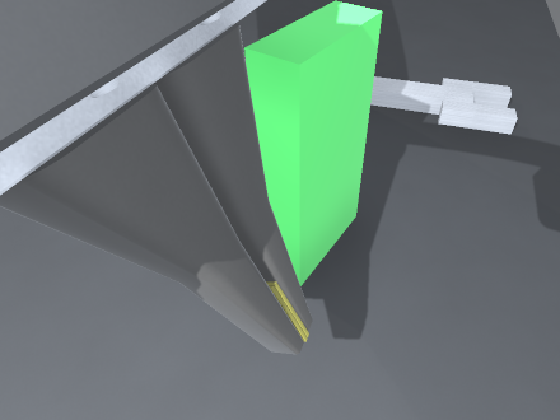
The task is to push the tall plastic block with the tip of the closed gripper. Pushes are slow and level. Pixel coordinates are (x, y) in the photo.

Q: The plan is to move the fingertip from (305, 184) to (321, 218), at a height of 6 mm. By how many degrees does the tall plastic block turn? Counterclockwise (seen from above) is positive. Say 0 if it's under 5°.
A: -22
